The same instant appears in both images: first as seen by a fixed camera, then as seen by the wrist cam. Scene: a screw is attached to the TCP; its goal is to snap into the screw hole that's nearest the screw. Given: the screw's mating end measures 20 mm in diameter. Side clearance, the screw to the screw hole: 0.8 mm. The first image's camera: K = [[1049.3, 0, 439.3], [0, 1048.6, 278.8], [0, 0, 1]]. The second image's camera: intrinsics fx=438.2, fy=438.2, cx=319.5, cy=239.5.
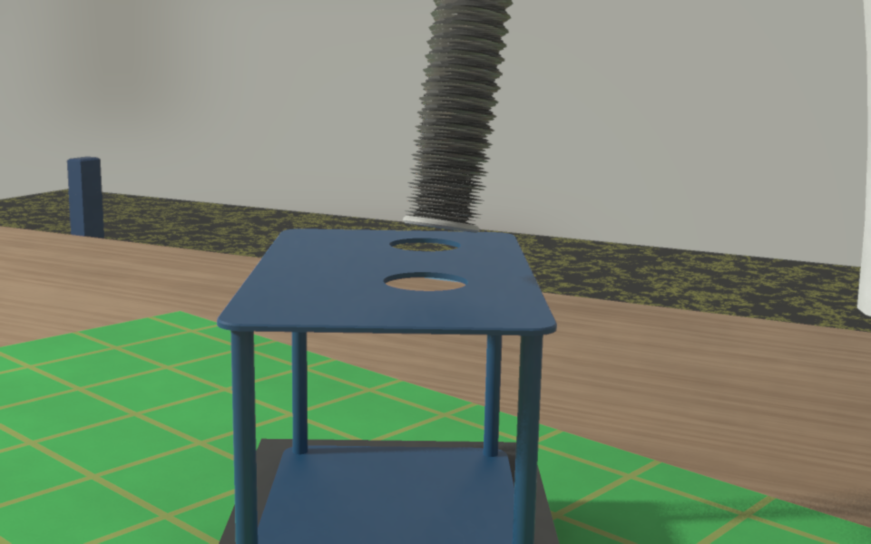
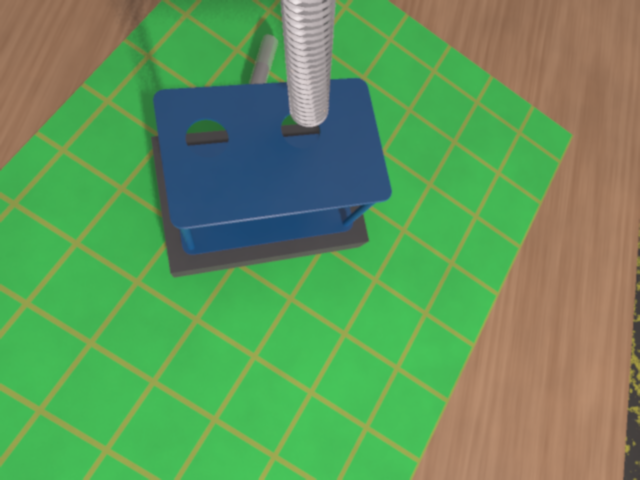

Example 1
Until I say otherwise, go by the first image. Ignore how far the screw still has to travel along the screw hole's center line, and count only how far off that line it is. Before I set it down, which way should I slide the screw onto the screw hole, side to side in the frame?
Left

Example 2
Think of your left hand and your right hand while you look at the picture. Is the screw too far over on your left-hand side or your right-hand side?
It's too far over on the right-hand side.

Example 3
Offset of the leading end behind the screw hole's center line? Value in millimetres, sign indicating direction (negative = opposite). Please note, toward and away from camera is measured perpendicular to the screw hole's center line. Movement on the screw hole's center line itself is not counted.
-2

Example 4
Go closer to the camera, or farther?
Farther.

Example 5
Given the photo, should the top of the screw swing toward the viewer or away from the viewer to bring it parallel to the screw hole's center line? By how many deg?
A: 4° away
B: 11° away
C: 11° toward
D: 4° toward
C

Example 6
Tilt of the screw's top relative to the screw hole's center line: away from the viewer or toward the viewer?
away

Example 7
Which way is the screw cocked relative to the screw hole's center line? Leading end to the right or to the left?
left

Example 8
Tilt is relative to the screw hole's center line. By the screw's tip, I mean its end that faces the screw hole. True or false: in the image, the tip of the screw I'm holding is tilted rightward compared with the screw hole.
False
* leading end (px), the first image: [440, 227]
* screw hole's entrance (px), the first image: [425, 281]
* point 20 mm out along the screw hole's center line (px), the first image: [427, 202]
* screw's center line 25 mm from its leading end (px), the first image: [455, 127]
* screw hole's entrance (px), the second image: [300, 129]
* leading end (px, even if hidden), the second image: [309, 110]
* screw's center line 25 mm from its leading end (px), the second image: [308, 79]
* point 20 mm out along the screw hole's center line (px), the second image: [308, 111]
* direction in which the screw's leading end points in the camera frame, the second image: [-0.02, 0.29, 0.96]
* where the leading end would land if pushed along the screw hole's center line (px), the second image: [303, 123]
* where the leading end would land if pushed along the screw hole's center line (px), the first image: [439, 283]

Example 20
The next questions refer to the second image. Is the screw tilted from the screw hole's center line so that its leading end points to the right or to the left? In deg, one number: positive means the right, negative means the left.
13

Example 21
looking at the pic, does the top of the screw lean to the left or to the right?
left
